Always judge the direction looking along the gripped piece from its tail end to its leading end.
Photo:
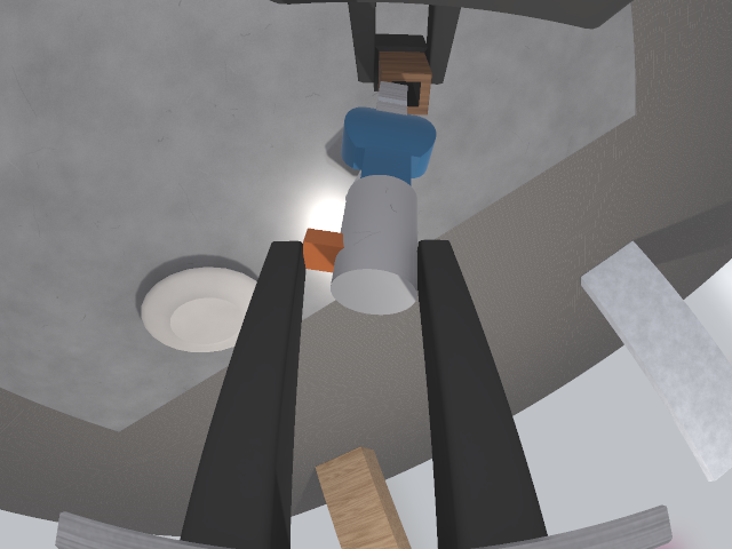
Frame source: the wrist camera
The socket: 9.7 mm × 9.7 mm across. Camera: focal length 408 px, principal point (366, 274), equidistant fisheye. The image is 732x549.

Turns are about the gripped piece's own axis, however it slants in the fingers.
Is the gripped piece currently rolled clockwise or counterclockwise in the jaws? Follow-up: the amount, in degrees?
clockwise, 7.1 deg
